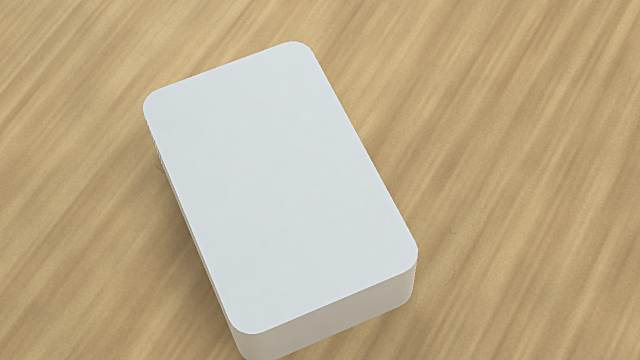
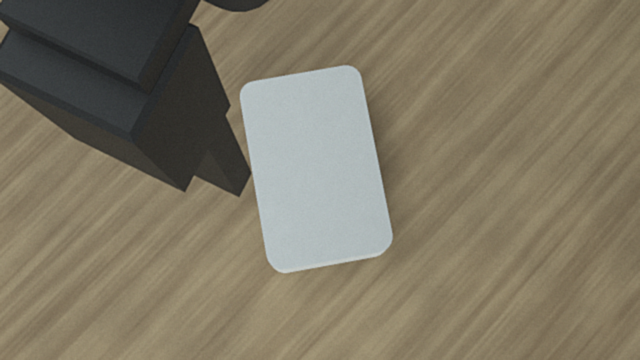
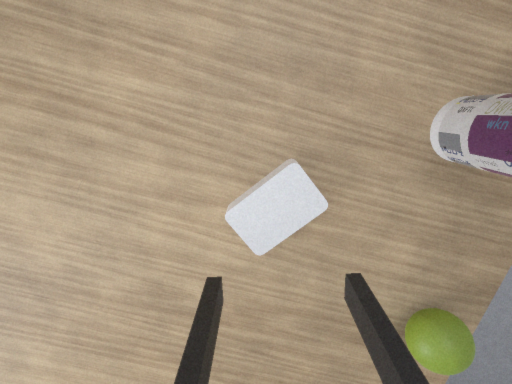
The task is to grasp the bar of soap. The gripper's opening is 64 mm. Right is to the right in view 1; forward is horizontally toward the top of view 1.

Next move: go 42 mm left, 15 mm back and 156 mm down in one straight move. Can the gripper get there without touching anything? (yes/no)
no
